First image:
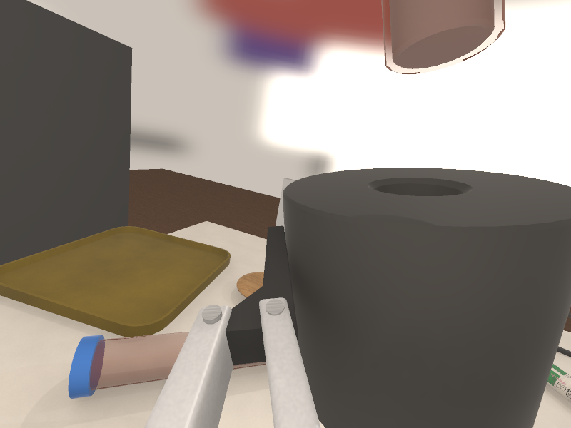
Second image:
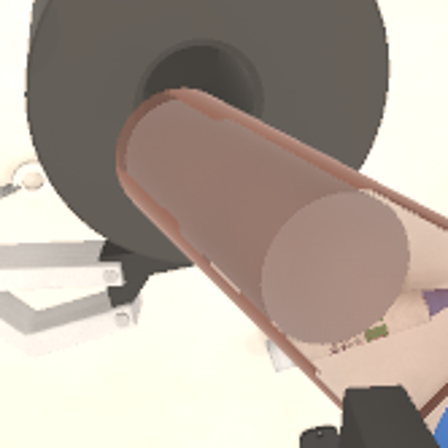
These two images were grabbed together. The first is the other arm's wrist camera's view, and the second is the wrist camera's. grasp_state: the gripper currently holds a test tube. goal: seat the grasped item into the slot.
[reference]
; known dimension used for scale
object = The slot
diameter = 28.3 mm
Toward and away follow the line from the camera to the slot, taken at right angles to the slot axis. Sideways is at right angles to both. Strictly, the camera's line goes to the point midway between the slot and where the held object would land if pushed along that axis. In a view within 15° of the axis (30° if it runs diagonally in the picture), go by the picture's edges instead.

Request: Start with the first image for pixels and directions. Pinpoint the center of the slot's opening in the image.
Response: [416, 185]

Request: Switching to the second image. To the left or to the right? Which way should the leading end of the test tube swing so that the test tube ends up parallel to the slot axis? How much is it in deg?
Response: 12 degrees right

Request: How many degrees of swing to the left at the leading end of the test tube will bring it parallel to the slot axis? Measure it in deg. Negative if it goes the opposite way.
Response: -12

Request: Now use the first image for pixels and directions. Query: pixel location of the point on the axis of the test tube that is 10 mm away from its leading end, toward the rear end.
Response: [437, 14]

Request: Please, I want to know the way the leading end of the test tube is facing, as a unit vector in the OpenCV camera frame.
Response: [0.09, 0.99, 0.09]

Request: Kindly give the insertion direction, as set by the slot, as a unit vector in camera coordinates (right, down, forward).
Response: [0.05, 0.95, 0.29]

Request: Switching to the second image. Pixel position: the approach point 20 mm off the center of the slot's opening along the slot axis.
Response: [210, 129]

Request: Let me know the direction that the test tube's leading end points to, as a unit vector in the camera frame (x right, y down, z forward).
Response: [-0.23, -0.41, 0.88]

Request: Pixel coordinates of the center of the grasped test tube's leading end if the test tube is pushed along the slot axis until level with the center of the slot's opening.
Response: [159, 105]

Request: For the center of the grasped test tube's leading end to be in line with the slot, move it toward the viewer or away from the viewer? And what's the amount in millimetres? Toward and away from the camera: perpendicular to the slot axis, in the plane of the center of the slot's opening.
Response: 4.2 mm away

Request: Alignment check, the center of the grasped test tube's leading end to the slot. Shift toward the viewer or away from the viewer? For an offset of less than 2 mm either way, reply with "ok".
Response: away

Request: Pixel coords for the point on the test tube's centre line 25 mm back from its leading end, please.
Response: [216, 182]

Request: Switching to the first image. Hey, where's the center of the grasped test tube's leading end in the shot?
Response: [439, 53]

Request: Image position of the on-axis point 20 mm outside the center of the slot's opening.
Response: [422, 124]

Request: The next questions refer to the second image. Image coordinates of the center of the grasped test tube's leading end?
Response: [176, 153]

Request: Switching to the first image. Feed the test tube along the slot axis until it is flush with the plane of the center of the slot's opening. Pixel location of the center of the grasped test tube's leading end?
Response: [424, 191]

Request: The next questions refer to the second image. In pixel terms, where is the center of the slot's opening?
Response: [198, 105]
